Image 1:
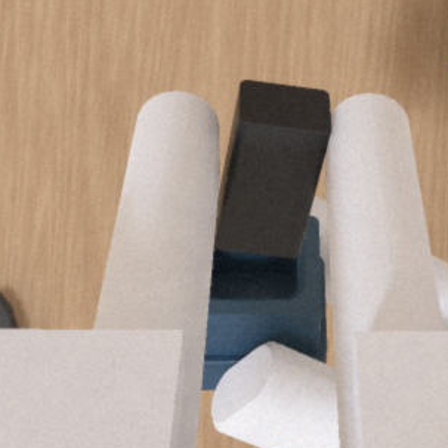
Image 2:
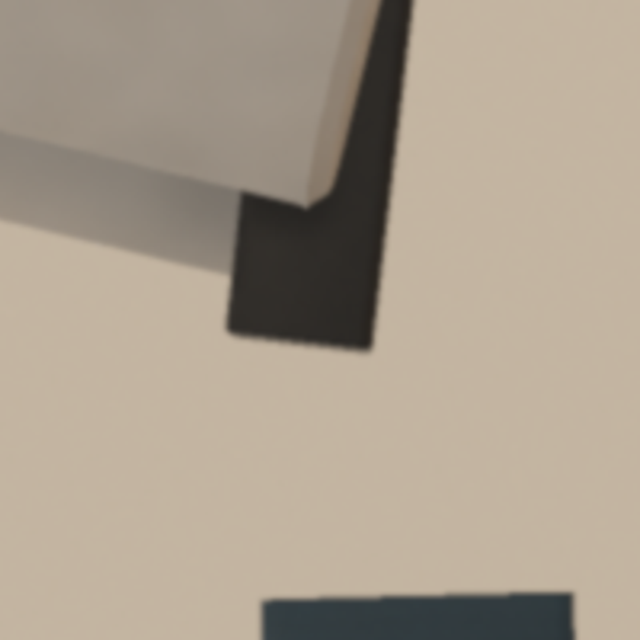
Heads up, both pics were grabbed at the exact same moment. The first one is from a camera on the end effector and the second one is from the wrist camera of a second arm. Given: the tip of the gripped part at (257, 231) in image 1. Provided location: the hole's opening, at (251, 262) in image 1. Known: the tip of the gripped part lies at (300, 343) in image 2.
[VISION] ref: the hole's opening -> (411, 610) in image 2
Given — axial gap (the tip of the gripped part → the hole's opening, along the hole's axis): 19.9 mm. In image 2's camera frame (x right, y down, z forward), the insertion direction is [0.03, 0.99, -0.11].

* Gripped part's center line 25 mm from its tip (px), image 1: (282, 117)
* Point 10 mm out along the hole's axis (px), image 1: (251, 230)
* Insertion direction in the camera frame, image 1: [-0.03, 0.71, 0.71]
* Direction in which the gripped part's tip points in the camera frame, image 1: [-0.19, 0.79, 0.59]
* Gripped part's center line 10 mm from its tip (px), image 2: (316, 208)
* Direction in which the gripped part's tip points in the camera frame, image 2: [-0.12, 0.99, 0.05]
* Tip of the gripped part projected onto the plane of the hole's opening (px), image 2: (306, 611)
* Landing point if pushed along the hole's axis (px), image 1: (257, 298)
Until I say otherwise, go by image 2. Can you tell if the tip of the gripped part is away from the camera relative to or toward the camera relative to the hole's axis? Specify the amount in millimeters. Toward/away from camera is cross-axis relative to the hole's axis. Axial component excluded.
Toward, 1.3 mm
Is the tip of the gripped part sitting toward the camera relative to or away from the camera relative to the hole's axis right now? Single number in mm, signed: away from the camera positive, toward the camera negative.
-1.3
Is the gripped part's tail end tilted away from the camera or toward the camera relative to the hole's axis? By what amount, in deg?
Toward, 9°
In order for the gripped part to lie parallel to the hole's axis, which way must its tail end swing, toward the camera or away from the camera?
Away
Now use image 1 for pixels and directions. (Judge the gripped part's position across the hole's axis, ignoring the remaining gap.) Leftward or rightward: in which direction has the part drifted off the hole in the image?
Rightward
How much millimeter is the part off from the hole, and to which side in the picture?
1.0 mm to the right
